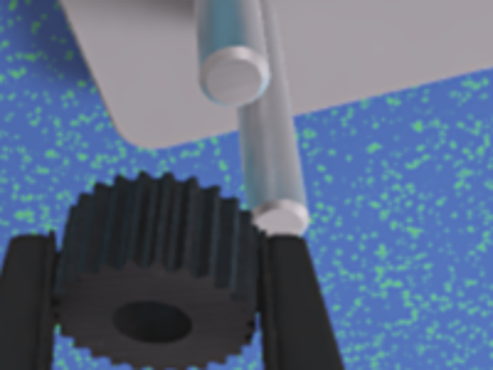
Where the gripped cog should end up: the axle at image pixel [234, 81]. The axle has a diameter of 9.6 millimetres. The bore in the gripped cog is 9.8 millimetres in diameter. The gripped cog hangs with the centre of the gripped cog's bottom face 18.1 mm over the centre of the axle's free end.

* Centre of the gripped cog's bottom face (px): x=162, y=235
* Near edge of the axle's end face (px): x=234, y=58
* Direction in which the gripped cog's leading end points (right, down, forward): [0.10, -0.81, 0.58]
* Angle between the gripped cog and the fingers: 5.6°
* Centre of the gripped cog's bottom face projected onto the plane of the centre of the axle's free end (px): x=162, y=147
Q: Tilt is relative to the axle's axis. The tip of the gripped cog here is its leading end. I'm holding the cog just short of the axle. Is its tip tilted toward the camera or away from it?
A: Toward the camera.
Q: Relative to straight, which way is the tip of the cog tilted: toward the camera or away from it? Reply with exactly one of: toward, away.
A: toward
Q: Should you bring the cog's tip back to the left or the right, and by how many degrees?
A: The left, 6.0°
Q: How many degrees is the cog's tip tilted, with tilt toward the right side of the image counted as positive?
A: 6.0°
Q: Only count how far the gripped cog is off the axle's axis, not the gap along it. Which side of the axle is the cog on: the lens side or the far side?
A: the far side
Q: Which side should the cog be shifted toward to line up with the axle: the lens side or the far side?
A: the lens side
